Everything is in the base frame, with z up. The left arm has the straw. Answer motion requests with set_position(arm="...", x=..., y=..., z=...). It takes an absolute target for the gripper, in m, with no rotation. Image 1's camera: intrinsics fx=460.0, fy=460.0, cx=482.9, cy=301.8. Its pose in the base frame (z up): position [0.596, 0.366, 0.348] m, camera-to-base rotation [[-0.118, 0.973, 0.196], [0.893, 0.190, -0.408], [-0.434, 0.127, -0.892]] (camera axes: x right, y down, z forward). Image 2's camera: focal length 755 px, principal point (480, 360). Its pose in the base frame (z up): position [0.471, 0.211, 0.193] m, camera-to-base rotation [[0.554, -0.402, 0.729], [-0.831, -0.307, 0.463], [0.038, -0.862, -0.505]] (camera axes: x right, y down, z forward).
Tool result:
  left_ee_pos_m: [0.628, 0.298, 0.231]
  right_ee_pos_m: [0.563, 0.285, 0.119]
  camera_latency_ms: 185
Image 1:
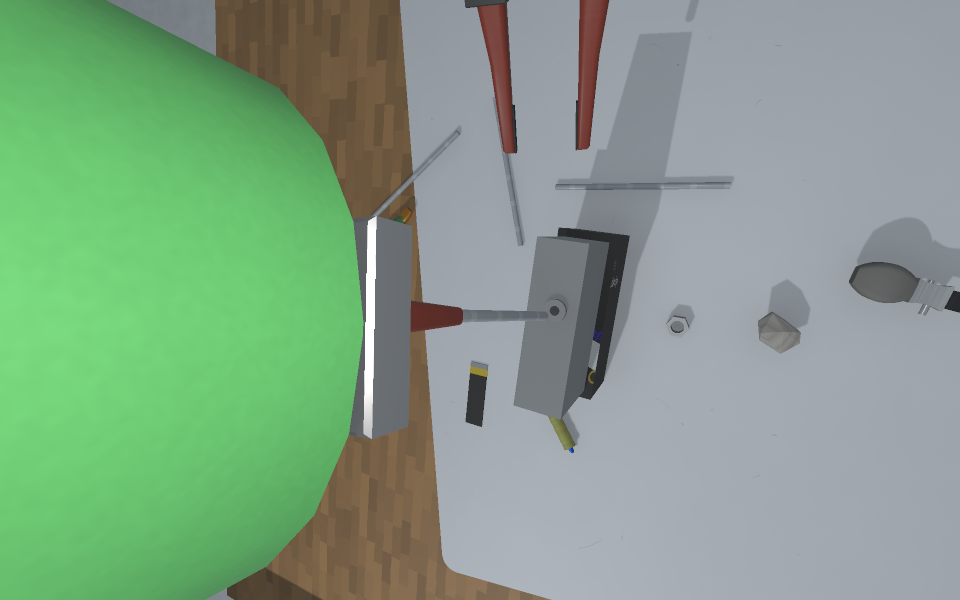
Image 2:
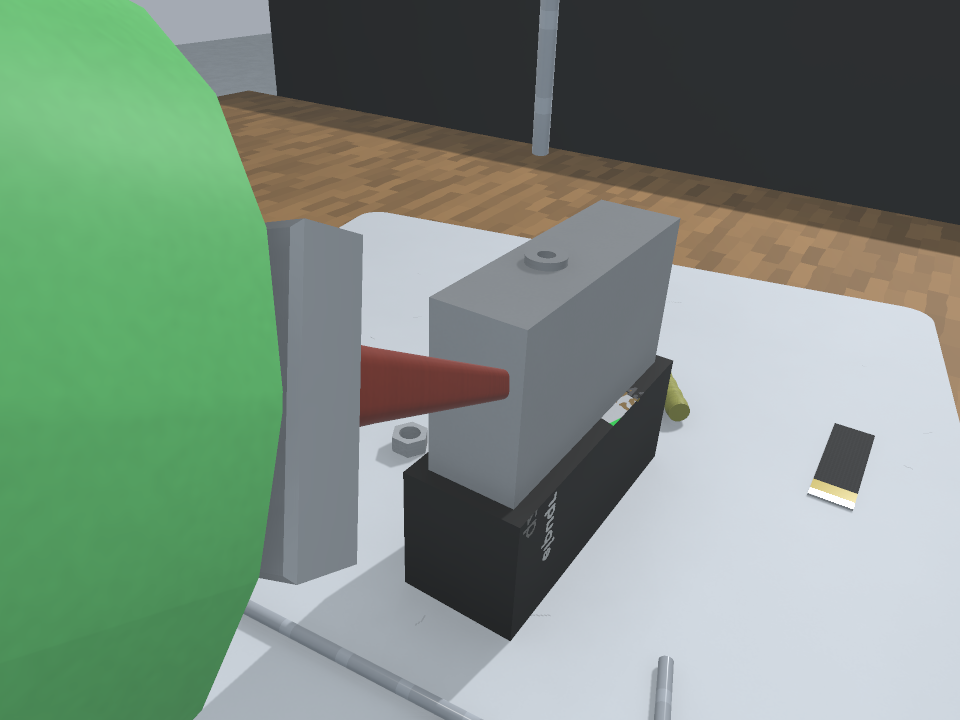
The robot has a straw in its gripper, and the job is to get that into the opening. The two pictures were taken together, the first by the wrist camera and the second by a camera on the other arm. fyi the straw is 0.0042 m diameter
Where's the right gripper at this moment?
[0.563, 0.285, 0.119]

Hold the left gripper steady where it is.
set_position(arm="left", x=0.628, y=0.298, z=0.231)

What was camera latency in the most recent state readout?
185 ms

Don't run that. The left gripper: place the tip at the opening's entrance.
set_position(arm="left", x=0.630, y=0.295, z=0.203)
